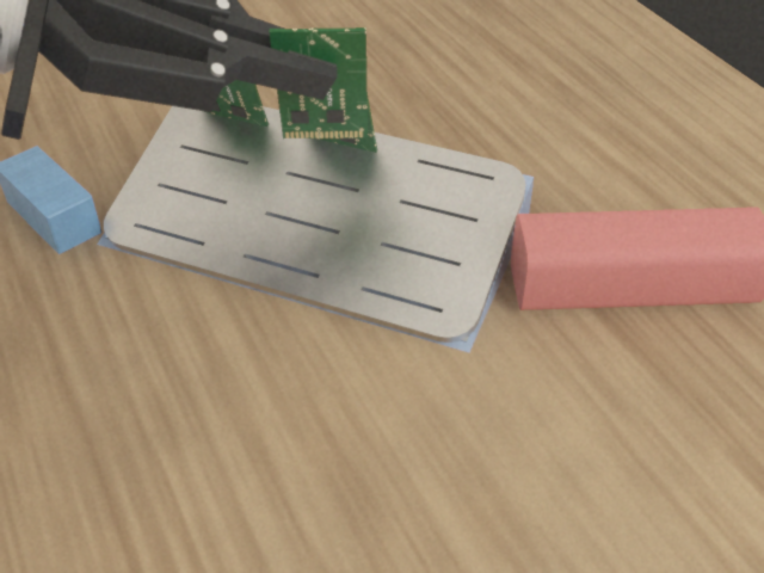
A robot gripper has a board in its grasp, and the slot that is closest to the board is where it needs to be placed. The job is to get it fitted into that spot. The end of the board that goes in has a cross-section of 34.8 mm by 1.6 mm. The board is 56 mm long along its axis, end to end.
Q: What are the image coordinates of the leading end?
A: [325, 137]
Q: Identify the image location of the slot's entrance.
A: [322, 181]
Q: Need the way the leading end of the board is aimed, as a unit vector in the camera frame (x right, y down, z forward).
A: [0.00, 0.55, 0.83]
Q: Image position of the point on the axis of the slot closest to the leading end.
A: [309, 135]
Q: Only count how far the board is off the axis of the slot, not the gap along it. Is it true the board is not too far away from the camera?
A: Yes
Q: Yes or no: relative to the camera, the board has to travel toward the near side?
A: No
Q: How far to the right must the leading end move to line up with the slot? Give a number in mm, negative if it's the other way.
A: -6.2
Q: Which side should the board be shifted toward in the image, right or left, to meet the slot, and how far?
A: Left, 6.2 mm
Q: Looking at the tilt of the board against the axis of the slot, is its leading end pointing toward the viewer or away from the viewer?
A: Toward
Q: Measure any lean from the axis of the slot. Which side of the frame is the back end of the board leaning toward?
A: Right
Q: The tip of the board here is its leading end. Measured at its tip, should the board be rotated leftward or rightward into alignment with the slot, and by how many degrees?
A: Rightward, 7°
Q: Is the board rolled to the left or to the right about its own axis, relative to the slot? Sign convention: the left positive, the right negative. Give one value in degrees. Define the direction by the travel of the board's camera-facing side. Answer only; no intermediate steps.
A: -22
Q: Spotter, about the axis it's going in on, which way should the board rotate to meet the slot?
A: Clockwise
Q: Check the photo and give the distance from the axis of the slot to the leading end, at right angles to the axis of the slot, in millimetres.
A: 6.9
